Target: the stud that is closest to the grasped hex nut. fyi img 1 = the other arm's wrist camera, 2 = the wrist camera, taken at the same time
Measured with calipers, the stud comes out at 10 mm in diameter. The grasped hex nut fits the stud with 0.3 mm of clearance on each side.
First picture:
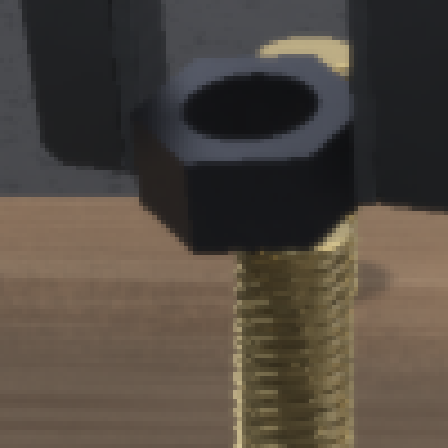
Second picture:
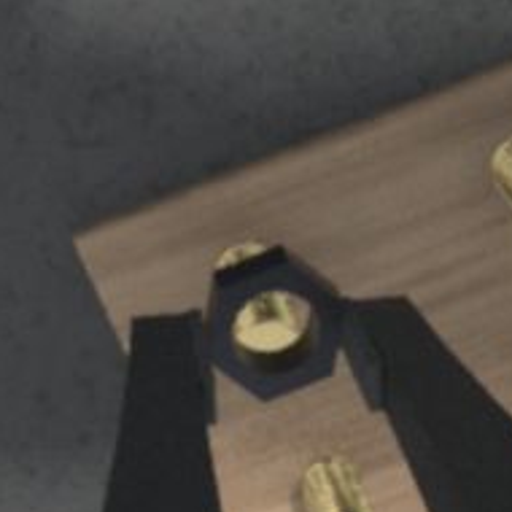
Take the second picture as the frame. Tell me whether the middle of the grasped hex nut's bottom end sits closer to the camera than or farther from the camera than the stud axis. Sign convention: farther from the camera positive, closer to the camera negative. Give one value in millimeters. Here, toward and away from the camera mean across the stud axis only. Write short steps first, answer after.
The second picture: leading end at x=268, y=312, stud at x=267, y=351
The first picture: leading end at x=257, y=200, stud at x=293, y=228
Let g be the gap along the axis, d the offset away from the second picture's camera, and s the offset to the right in the second picture
s ≈ 1.5 mm
In the second picture it looks -4.9 mm out along the axis: 0.51 g + 0.86 d - 0.01 s = -4.9
In the first picture it looks 2.2 mm out along the axis: 0.92 g + 0.39 d + 0.06 s = 2.2
Solving: g = 6.3 mm, d = -9.4 mm
Answer: -9.4

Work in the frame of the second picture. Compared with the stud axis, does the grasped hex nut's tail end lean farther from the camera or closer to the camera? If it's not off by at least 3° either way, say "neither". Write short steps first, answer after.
If it were straight, the grasped hex nut would be seen about 29° from end-on
It's seen about 19° from end-on
Its tail end leans 29 - 19 = 10° closer to the camera, so its leading end points farther from the camera
Answer: closer
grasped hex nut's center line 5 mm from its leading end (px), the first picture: x=252, y=145
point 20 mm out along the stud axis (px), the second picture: x=286, y=431
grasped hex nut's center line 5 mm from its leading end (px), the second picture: x=273, y=324
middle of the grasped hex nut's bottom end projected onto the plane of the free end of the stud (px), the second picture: x=262, y=290
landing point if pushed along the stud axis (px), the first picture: x=257, y=272

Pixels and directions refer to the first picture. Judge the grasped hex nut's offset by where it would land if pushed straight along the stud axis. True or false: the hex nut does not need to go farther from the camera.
False

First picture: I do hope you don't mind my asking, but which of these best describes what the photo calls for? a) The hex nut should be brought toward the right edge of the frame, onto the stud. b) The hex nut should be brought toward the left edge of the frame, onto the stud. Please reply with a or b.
a

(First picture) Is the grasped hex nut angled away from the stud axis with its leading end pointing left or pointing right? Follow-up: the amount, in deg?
right, 3°

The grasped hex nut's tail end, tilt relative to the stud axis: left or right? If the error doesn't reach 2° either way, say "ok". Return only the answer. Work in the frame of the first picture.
left
